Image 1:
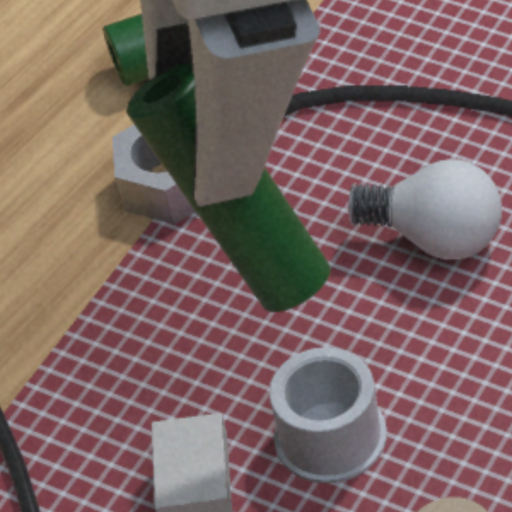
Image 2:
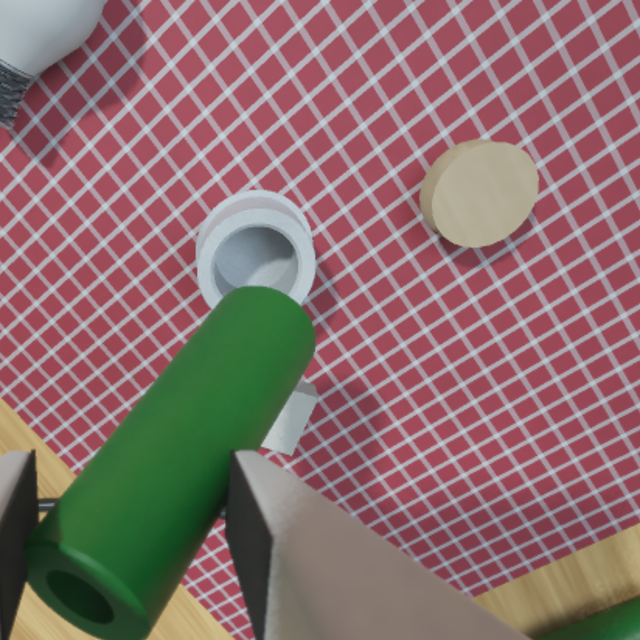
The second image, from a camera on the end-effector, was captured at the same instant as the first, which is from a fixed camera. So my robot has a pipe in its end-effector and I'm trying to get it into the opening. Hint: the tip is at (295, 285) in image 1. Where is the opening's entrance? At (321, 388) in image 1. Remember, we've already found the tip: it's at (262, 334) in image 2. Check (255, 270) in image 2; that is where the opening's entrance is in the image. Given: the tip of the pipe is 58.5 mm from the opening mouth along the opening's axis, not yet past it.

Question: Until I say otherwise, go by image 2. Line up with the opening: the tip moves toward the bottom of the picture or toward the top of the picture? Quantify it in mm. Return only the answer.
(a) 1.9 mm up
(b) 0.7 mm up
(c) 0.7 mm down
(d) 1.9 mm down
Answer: a
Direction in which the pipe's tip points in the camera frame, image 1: [0.43, 0.69, 0.58]
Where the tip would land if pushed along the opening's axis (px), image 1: (316, 390)
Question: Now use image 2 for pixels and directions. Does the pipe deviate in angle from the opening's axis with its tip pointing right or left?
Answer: Right
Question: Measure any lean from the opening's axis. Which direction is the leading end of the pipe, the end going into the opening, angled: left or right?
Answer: right
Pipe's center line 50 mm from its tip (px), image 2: (167, 471)
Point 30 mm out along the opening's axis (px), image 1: (311, 336)
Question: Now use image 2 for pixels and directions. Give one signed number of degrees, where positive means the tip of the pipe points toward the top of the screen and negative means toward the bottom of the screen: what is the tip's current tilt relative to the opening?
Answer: 16
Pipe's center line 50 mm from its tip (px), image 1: (216, 169)
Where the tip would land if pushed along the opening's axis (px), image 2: (255, 276)
